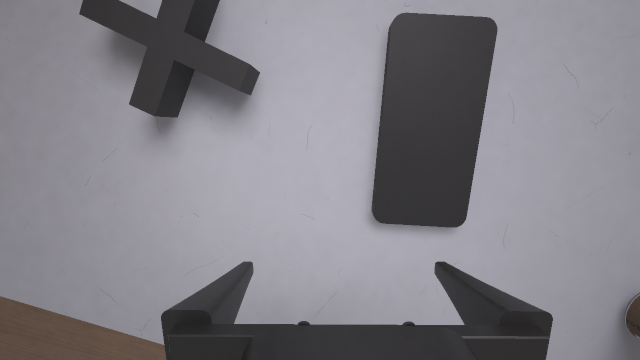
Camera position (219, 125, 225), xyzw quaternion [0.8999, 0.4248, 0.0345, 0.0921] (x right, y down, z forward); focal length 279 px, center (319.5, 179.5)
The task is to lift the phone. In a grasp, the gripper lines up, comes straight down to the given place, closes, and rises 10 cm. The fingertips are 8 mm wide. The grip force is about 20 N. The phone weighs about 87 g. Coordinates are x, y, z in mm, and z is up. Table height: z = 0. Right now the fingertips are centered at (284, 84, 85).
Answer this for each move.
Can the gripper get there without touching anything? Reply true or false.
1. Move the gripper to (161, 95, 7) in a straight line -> false
